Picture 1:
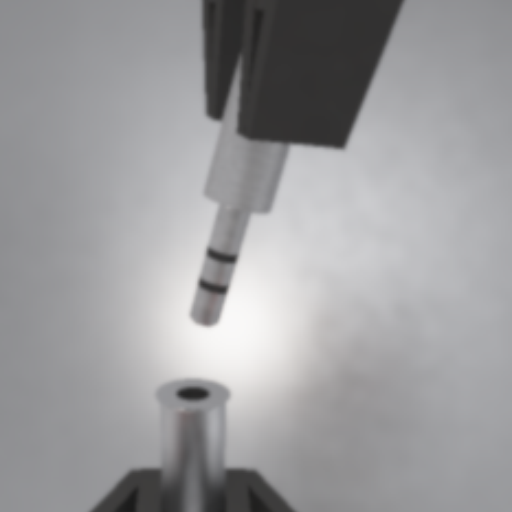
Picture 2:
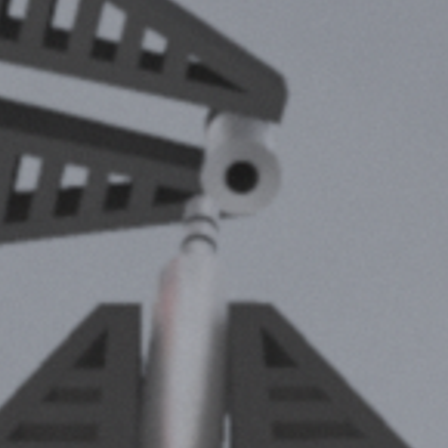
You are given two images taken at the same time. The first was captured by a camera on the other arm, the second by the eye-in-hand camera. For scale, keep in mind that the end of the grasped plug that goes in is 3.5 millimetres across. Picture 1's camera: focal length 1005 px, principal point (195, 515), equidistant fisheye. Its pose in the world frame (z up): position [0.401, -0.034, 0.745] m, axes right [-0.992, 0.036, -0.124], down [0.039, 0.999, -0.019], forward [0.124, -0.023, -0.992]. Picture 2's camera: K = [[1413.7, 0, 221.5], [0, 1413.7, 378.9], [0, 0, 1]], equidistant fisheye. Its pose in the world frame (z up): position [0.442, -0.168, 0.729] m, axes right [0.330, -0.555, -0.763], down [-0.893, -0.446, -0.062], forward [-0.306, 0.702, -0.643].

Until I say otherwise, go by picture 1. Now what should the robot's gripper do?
Tilt the grasped plug's tail end 14° left, pivoting on its tip. Move the grasped plug 0.001 m left and 0.004 m away from the camera. Then slide it straight in.
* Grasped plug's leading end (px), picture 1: (203, 323)
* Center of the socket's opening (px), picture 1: (193, 394)
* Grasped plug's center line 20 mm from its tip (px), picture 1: (252, 147)
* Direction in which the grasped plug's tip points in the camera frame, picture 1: [-0.25, 0.83, 0.51]
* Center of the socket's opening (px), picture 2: (241, 177)
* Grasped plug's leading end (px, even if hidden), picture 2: (202, 207)
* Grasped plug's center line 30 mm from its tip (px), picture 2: (184, 393)
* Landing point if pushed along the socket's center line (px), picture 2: (202, 177)
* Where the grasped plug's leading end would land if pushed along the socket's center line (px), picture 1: (202, 409)

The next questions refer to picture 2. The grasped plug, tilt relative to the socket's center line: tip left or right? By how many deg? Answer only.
Right, 4°

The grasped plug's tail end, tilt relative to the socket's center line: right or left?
Left
